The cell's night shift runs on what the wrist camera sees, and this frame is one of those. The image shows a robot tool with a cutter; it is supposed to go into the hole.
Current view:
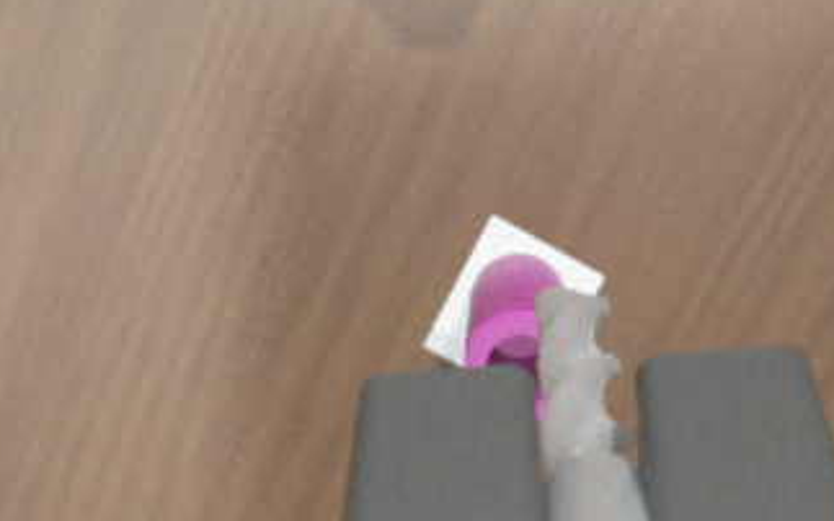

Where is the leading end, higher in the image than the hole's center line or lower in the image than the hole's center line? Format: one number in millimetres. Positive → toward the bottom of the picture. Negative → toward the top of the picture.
-7.5
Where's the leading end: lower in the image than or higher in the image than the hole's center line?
Higher
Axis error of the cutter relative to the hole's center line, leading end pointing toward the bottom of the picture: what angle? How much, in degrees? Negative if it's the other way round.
-4
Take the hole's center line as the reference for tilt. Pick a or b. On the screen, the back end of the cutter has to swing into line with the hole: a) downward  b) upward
b
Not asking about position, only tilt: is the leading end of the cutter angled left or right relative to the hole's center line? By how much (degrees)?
0°
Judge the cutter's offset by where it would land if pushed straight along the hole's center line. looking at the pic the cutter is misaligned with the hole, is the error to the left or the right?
to the right
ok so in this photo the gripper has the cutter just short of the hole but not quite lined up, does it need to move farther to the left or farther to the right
farther to the left
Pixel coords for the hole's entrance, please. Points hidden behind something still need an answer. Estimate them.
(521, 370)
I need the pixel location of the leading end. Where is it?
(572, 305)
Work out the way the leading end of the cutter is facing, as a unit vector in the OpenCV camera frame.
[-0.05, -0.46, 0.89]
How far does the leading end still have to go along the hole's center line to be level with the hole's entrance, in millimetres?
Can't tell exactly from nearly end-on: probably 6 to 21 mm. A look from the side would settle it.
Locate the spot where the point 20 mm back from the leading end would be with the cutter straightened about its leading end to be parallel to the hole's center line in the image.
(583, 372)
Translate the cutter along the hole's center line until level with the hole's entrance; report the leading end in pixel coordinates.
(567, 273)
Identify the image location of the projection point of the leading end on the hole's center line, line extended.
(522, 410)
